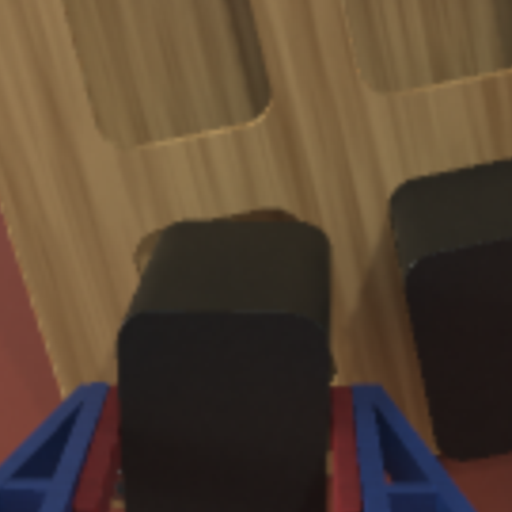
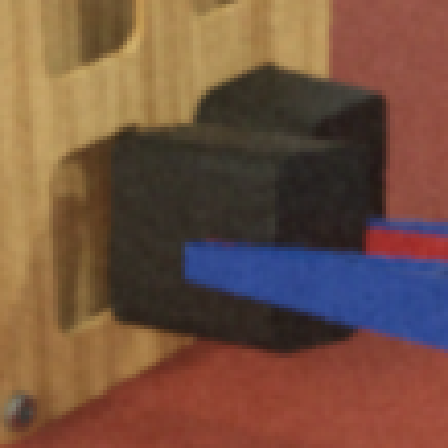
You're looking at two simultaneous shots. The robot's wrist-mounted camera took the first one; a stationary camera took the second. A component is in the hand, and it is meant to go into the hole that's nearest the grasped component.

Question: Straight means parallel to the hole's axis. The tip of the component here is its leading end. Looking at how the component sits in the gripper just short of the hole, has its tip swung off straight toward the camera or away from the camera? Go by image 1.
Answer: Its tip has swung 6.8° away from the camera.
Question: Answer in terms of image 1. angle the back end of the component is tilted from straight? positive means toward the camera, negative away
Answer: +6.8°
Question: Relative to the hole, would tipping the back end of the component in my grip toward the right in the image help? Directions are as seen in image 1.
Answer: Yes
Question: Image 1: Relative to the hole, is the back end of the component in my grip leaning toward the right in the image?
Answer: No
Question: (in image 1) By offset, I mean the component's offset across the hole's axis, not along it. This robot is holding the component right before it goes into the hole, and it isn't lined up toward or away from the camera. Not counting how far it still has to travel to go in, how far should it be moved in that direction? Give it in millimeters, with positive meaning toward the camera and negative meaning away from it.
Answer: -3.6 mm
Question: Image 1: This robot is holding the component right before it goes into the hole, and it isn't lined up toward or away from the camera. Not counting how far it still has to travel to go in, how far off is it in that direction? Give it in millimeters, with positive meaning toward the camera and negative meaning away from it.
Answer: +3.6 mm
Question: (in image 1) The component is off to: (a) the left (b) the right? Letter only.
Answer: b
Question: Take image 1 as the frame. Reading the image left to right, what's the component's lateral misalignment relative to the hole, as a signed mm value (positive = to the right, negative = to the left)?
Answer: +1.0 mm
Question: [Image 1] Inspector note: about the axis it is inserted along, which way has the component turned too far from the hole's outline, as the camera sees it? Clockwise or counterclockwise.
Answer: clockwise
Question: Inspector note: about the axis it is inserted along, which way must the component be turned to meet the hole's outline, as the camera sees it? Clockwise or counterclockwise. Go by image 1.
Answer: counterclockwise
